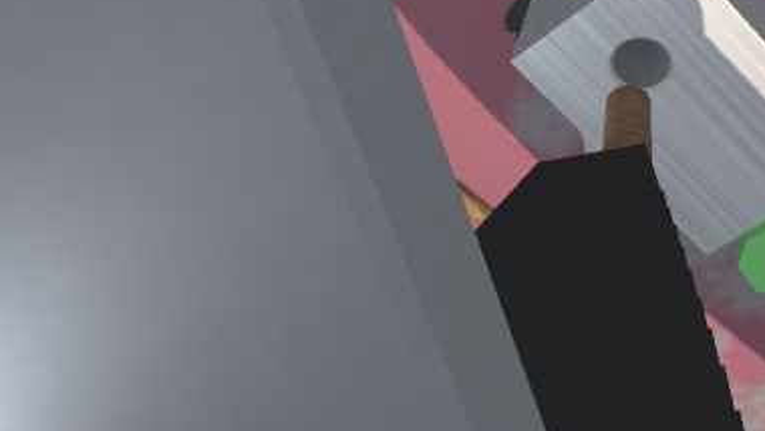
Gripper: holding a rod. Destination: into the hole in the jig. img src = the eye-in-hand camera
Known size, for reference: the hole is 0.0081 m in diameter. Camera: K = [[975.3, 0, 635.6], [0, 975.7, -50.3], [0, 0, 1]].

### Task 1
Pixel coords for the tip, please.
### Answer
(628, 104)
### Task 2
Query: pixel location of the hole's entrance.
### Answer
(641, 65)
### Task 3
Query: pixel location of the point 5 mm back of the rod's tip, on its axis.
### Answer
(627, 126)
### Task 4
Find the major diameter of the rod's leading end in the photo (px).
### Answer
46
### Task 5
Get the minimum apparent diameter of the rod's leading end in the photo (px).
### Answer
39
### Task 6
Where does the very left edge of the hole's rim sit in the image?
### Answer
(612, 62)
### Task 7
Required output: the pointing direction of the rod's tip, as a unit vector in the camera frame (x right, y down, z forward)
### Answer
[0.01, -0.40, 0.92]
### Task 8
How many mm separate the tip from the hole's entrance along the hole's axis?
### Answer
9 mm
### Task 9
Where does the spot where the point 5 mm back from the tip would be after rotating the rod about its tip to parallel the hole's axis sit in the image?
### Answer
(625, 127)
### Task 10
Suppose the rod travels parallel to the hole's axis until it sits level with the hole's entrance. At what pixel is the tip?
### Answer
(633, 67)
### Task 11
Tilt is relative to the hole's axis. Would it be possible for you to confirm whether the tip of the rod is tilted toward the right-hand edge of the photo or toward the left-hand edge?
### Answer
It is tilted toward the left-hand edge.
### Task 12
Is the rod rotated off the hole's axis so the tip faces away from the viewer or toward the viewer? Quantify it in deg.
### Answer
2° away
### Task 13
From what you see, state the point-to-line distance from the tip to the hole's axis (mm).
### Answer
1
